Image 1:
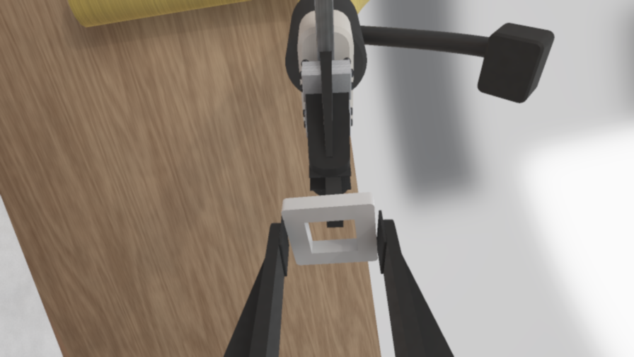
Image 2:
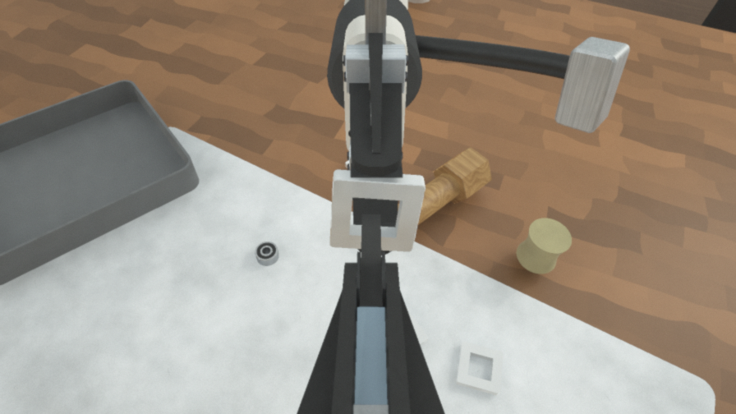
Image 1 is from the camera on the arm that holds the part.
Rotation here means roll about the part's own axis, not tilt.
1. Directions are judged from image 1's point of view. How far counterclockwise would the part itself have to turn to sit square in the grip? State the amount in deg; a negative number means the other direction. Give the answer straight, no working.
-5
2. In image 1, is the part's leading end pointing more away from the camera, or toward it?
away
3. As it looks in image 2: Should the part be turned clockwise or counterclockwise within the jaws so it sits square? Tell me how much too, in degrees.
counterclockwise, 5°
